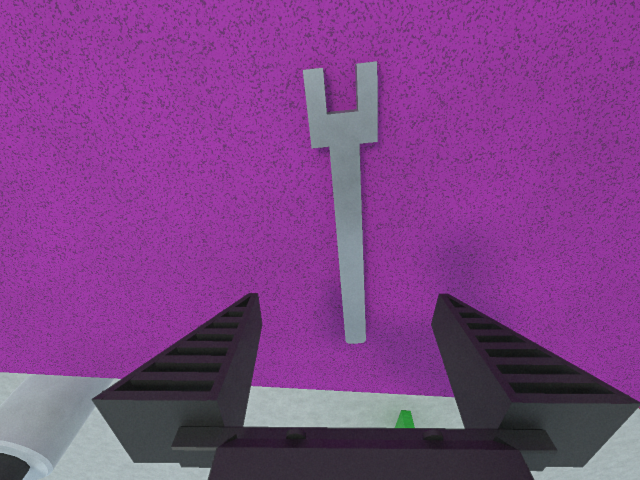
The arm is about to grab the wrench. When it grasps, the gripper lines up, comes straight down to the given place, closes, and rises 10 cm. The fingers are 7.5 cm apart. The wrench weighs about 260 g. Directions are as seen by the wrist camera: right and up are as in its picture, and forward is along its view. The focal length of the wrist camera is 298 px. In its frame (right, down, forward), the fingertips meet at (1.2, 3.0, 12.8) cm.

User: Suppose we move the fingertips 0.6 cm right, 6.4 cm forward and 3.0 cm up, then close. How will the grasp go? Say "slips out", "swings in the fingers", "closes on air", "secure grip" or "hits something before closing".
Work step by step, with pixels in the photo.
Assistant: Open fingertips: (290, 239) and (406, 239)
Their height above the table: 0.6 cm
Way in: clear.
The fingers overlap it by 0.3 cm from their tips.
Width at the pads: 1.7 cm
Once gripped, the pads press on it head-on.
Weight: about 260 g
Center of mass: (348, 224), 1.1 cm horizontally from the middle of where it's gripped
The pads can hold that.
Answer: secure grip
